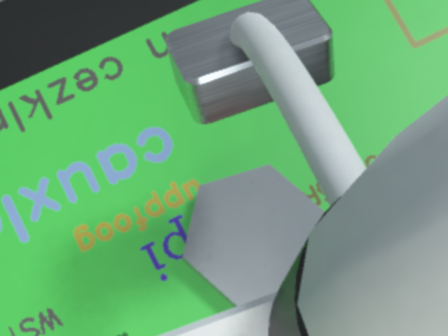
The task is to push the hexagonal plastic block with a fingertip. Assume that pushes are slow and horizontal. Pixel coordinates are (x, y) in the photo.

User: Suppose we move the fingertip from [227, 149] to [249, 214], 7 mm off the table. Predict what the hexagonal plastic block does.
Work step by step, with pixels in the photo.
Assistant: In the photo, it goes mostly down.
The center of mass is at [253, 237].
The push's line passes through the center of mass.
Pushing down, through the center of mass, slides it with almost no turn.
Answer: It slides along with almost no turn.
